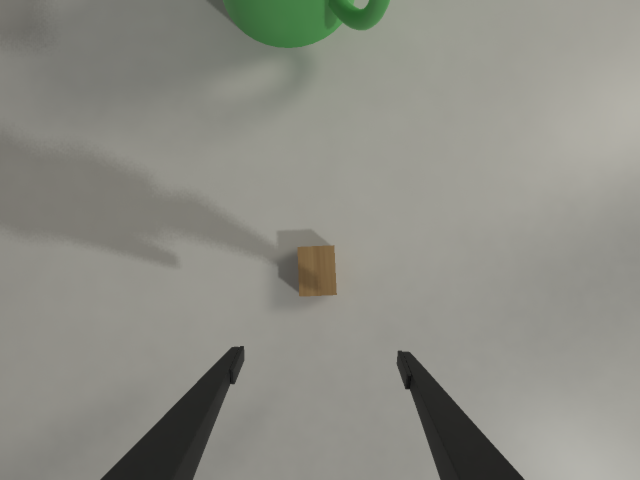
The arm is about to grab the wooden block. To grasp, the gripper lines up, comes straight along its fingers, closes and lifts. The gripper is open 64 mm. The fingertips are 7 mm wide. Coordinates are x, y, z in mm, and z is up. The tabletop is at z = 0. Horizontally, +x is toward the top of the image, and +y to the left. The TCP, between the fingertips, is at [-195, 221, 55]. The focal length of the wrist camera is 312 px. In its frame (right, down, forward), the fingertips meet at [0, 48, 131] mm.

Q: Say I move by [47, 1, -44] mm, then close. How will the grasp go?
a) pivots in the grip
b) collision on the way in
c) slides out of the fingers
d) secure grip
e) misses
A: d

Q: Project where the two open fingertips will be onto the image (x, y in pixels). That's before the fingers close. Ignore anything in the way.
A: [263, 248] and [374, 251]

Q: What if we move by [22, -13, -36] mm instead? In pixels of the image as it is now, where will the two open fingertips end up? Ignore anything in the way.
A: [285, 293] and [403, 296]
